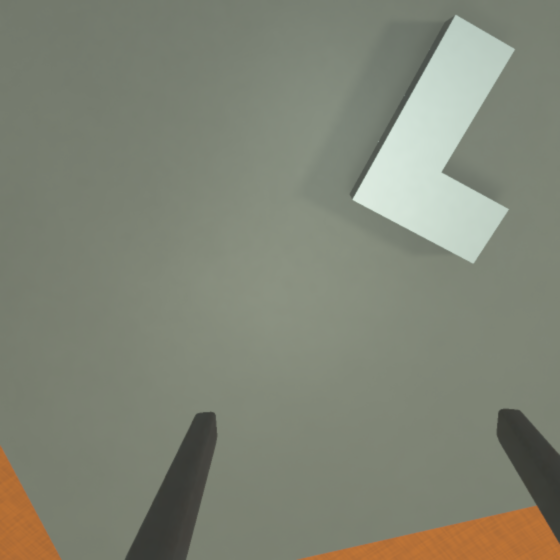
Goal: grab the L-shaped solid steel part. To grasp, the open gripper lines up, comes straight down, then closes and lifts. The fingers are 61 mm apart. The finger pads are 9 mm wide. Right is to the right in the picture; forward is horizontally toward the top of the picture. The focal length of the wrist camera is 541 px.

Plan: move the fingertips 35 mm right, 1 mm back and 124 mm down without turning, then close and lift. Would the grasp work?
No.

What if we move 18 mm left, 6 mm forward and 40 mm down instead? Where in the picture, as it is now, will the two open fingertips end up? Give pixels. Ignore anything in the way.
(175, 331) and (387, 327)

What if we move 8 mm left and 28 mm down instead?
(202, 367) and (431, 364)

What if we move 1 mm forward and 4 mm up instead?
(213, 431) and (504, 428)

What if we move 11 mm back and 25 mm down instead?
(231, 411) and (460, 409)

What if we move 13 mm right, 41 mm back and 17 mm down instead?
(279, 523) and (508, 523)

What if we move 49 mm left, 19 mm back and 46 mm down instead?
(86, 395) and (278, 392)
